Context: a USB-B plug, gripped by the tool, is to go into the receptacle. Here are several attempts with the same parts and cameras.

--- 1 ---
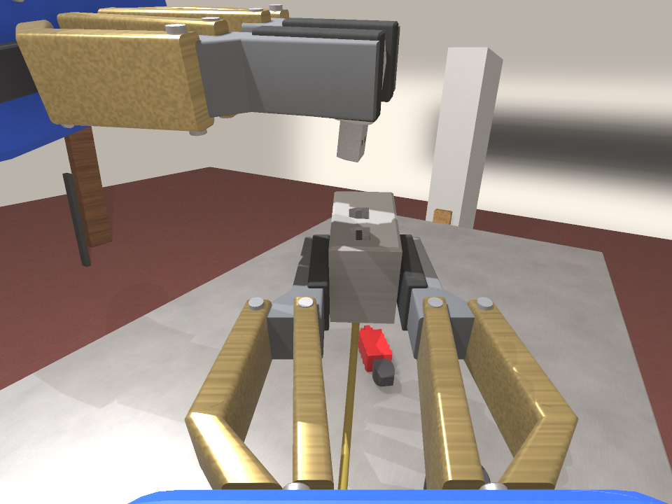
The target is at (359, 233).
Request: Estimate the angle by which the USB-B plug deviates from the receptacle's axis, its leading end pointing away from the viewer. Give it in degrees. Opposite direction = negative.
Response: -3
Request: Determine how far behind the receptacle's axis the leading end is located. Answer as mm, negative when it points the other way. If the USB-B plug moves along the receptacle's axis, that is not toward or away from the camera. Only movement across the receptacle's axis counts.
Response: +0.8
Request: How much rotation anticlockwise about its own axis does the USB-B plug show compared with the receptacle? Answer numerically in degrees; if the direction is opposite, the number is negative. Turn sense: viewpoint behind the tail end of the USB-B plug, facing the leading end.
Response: -14
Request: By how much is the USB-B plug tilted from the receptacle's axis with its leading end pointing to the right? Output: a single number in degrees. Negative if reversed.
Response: -6
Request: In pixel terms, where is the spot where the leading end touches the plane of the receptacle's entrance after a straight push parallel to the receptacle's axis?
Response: (348, 231)
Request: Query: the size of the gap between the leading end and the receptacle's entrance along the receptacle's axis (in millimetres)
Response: 28.6 mm

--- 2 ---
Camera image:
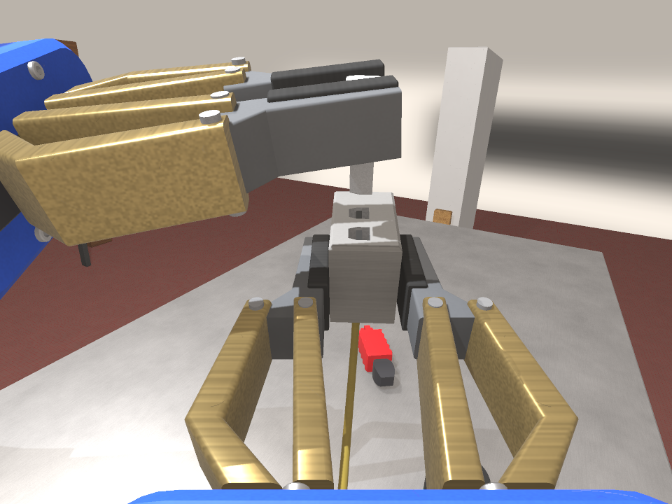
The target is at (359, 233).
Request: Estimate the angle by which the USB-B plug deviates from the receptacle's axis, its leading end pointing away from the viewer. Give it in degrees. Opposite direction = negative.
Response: 0
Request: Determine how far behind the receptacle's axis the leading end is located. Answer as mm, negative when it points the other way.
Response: +0.2
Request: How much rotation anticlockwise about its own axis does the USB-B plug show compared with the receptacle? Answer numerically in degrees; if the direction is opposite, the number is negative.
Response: 0
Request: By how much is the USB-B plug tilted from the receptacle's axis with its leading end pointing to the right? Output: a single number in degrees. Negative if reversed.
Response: 0
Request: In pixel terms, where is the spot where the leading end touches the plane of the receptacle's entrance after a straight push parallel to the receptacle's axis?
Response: (359, 233)
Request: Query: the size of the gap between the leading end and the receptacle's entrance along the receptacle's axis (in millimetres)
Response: 17.5 mm

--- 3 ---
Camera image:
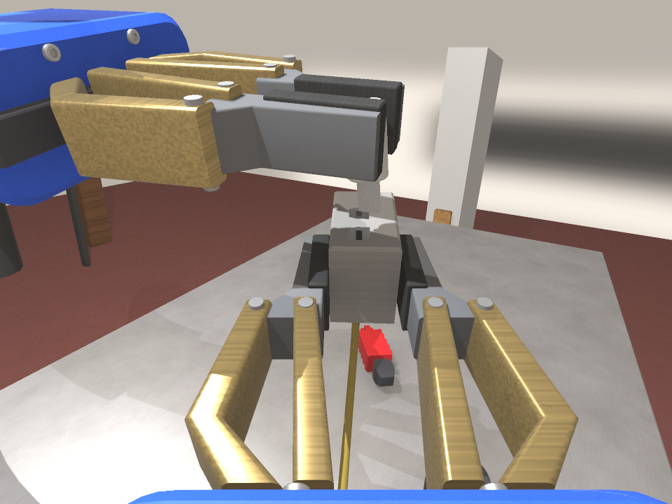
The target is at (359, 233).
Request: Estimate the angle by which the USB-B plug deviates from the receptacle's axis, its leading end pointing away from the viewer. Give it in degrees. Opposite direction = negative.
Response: +1
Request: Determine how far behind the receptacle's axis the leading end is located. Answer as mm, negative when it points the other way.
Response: -0.8
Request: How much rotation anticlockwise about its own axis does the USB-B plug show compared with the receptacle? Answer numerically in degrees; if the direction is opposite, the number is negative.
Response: -1
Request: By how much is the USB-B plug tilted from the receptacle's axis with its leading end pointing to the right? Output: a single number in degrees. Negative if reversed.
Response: +6
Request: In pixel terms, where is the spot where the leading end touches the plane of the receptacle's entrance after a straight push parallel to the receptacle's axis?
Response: (368, 234)
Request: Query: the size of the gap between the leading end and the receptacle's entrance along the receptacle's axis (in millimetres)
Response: 11.5 mm

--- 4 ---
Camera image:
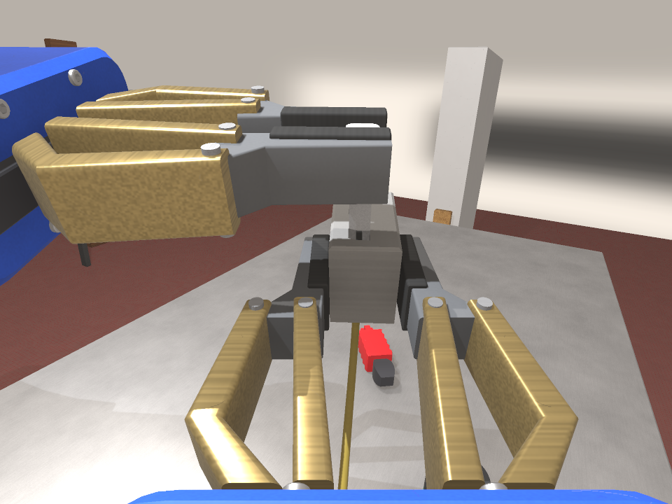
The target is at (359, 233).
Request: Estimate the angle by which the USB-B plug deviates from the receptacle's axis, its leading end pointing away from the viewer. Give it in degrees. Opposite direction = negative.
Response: 0
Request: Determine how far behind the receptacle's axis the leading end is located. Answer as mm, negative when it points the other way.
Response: 0.0
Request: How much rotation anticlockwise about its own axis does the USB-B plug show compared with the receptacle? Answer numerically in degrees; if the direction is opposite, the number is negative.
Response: 0
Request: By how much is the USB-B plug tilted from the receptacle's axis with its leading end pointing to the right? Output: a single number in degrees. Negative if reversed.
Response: 0
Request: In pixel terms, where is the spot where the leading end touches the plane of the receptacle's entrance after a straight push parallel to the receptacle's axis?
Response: (359, 233)
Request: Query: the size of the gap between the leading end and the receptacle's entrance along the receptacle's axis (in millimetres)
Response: 3.6 mm

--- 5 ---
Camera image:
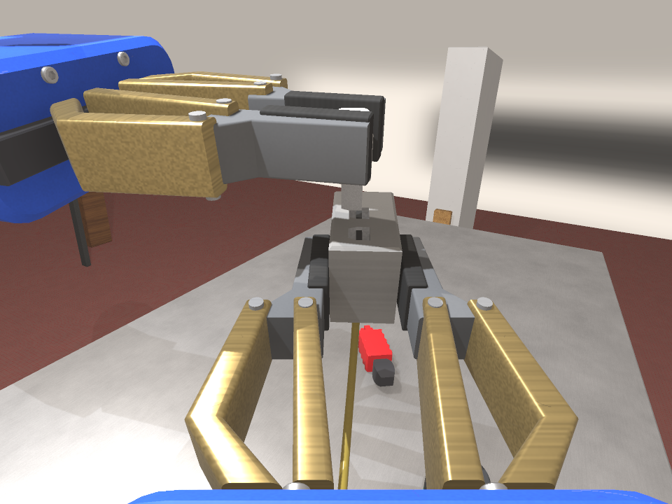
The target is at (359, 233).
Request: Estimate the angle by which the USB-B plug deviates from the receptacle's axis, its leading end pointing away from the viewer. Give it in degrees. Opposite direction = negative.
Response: +5
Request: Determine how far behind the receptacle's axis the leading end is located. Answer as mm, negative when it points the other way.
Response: +9.9
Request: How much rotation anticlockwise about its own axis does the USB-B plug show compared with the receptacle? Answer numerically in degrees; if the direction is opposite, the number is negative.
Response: +2
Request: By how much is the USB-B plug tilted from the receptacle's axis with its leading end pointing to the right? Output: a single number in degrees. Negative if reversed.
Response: 0
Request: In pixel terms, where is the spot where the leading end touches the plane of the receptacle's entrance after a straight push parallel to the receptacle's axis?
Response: (351, 218)
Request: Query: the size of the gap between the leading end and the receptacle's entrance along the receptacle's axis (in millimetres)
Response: 6.0 mm

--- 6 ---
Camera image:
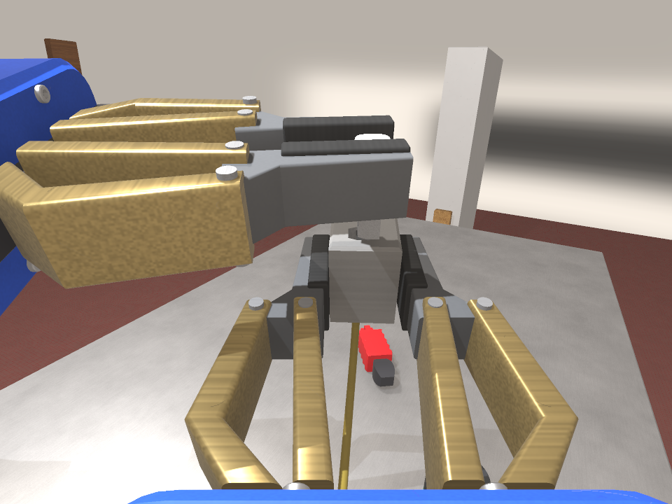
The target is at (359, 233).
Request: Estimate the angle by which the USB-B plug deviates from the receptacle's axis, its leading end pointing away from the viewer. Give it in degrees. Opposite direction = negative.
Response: +8
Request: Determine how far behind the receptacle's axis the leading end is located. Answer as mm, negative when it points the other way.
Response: -3.2
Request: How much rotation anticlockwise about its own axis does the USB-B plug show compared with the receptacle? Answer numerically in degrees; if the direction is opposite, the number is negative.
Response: +2
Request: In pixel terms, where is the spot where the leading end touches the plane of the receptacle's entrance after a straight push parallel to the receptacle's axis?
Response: (367, 238)
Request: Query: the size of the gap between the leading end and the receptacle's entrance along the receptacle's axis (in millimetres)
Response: 2.8 mm

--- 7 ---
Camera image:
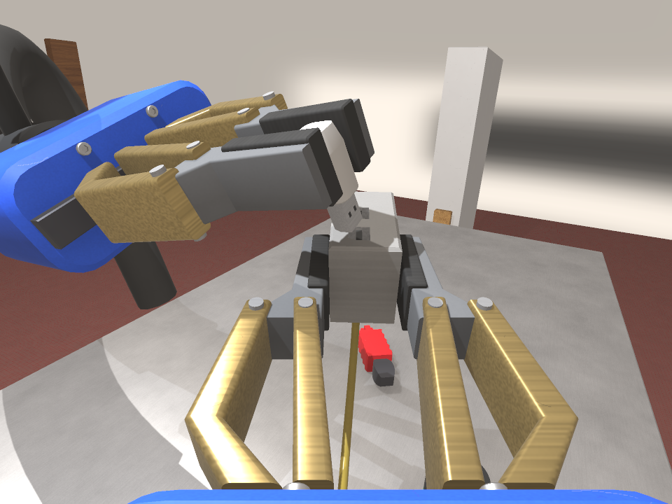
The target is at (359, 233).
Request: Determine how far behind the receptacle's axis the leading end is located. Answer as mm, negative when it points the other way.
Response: -6.3
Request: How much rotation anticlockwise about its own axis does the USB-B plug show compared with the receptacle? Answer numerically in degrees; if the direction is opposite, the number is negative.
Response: -27
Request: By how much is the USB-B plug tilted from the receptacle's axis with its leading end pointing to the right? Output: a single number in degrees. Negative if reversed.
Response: +18
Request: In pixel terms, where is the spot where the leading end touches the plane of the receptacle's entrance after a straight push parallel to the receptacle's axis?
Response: (347, 243)
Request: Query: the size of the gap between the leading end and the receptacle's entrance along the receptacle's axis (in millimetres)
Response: 7.3 mm

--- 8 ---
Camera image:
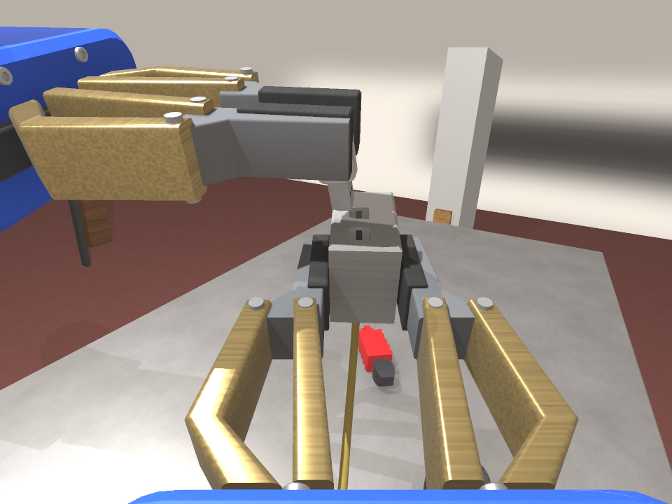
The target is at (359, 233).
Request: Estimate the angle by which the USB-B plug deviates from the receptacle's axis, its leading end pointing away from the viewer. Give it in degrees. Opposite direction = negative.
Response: +2
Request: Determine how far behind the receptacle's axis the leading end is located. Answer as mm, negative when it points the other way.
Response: +8.5
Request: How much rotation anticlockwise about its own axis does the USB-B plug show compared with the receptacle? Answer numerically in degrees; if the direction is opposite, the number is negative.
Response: -8
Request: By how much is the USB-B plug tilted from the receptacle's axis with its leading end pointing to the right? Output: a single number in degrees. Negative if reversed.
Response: +8
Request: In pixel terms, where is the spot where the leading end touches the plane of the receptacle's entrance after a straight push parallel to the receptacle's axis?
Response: (343, 220)
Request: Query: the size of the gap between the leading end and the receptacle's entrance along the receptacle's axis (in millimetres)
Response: 6.6 mm
